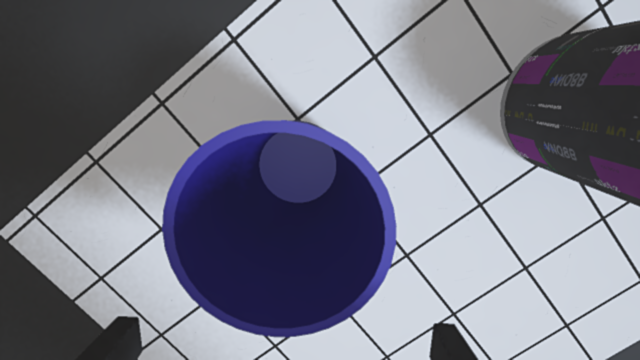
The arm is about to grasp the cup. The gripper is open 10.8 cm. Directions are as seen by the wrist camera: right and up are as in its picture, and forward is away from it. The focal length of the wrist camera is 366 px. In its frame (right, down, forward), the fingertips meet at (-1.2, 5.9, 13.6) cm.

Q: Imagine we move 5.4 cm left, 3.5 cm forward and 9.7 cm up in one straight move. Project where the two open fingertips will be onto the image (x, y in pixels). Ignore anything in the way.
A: (60, 94) and (292, 100)

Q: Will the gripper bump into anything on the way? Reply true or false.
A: true

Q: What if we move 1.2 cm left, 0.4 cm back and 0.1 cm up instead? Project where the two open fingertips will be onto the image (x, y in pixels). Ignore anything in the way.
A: (104, 337) and (402, 343)
